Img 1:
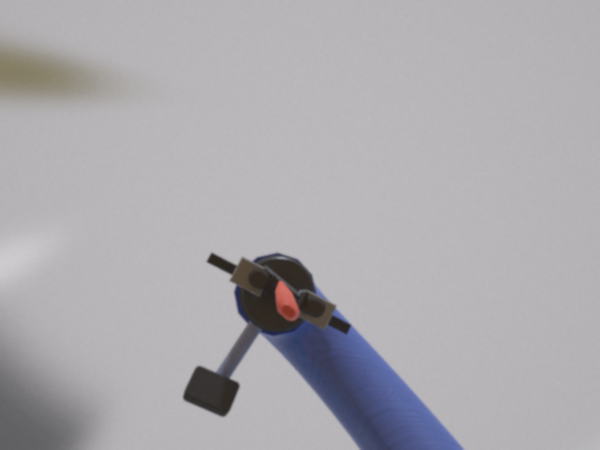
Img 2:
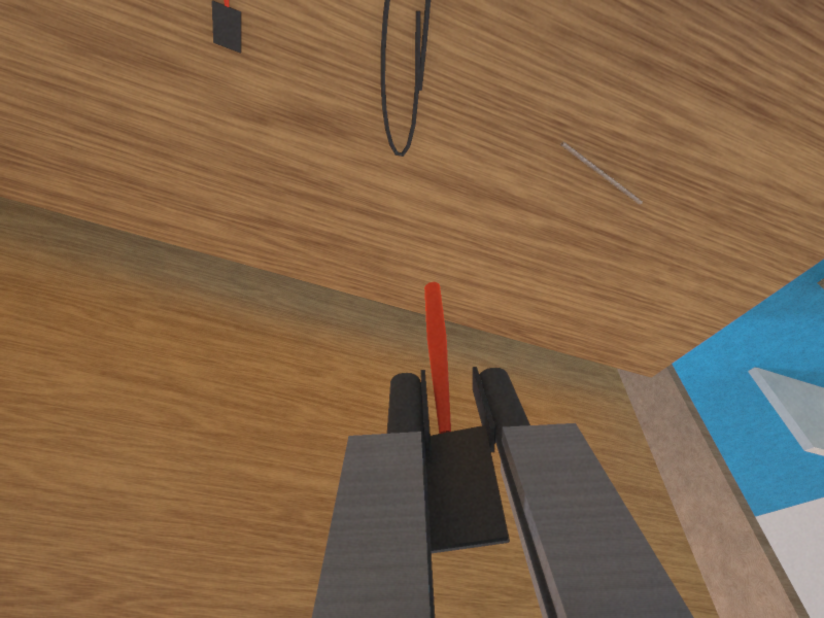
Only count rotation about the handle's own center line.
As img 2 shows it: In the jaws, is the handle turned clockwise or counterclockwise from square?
counterclockwise

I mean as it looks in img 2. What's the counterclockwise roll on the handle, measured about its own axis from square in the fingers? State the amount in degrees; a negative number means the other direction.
12

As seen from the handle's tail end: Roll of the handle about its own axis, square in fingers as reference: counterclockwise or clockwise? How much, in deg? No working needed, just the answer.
counterclockwise, 12°
